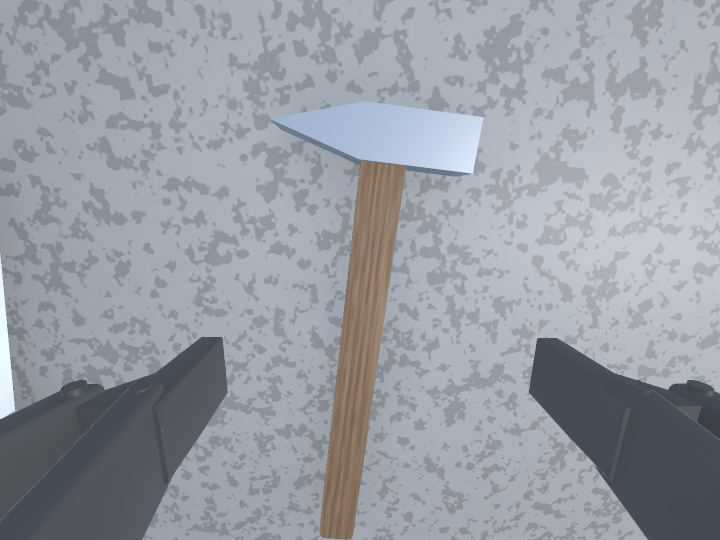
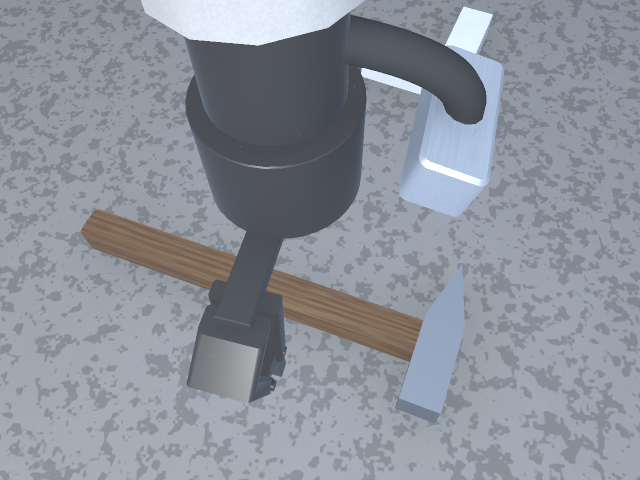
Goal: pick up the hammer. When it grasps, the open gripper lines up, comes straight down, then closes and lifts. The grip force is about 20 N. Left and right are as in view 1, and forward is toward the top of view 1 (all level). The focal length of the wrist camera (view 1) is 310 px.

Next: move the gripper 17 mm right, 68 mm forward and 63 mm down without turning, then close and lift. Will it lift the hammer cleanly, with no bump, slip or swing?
Yes
